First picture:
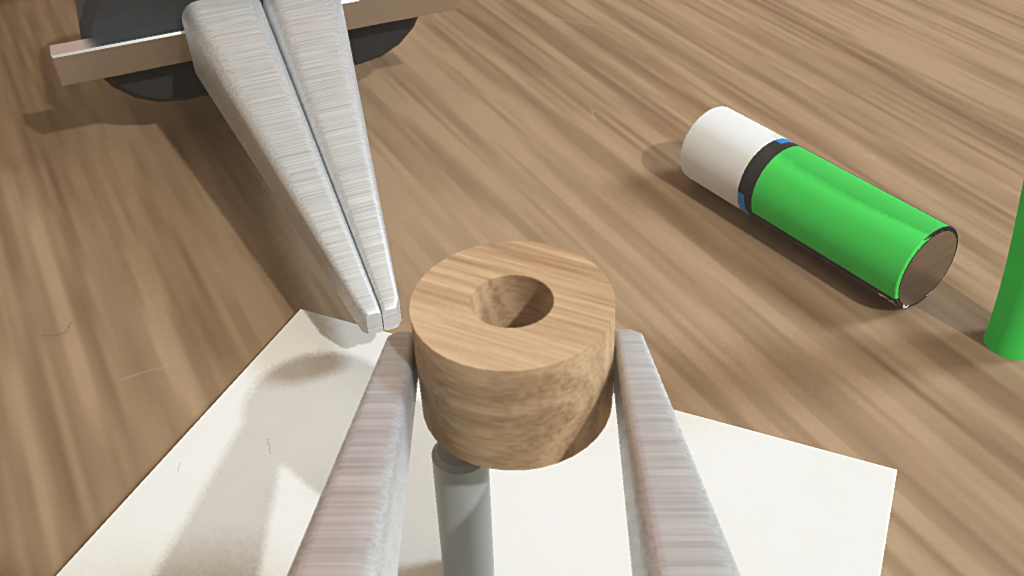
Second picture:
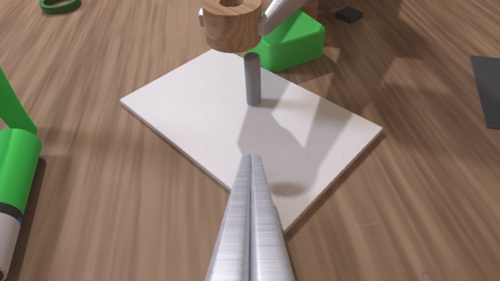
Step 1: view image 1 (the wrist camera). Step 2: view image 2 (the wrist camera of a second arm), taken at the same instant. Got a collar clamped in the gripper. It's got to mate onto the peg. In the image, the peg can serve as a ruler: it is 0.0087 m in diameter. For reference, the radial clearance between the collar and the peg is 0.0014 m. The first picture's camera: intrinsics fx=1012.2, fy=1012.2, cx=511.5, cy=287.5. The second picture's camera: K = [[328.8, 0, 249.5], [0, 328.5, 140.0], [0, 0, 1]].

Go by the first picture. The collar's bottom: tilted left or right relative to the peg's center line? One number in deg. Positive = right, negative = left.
1
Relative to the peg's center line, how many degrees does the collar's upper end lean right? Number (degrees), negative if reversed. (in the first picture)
-1
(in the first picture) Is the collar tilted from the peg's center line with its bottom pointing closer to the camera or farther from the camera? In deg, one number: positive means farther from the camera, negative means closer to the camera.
0
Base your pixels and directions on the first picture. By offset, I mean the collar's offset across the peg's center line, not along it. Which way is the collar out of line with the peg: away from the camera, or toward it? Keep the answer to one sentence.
It is out of line away from the camera.
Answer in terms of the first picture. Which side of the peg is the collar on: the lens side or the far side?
the far side
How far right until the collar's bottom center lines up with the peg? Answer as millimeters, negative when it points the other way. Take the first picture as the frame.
-8.9
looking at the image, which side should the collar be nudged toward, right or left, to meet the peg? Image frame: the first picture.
left
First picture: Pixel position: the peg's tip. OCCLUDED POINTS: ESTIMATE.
[459, 449]
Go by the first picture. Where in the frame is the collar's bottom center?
[517, 400]
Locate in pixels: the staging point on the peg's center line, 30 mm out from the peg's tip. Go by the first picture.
[448, 292]
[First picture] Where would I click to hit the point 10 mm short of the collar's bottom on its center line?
[514, 349]
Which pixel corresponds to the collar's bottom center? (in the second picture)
[233, 38]
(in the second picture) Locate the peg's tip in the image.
[251, 55]
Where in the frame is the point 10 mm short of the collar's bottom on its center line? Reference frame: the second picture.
[232, 19]
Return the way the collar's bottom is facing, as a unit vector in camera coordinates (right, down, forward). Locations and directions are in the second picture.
[0.02, 0.69, 0.72]
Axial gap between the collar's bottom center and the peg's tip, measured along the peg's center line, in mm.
8.9 mm
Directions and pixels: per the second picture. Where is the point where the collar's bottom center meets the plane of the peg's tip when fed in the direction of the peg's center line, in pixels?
[235, 54]
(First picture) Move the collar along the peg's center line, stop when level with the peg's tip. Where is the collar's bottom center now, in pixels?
[518, 442]
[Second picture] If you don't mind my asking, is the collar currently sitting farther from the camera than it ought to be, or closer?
farther
